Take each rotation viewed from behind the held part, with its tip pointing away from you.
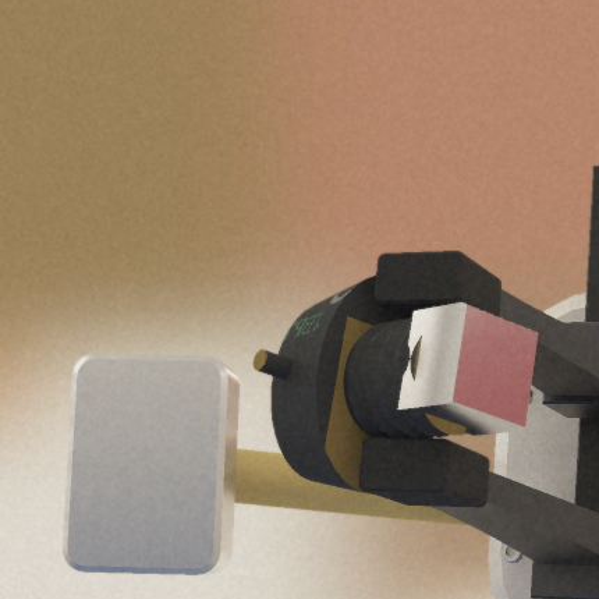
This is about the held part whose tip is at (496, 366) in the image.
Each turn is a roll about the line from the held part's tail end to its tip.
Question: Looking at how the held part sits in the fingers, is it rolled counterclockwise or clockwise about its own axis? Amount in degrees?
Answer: Counterclockwise, 6°
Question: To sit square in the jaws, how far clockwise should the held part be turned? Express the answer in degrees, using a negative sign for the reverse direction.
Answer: 6
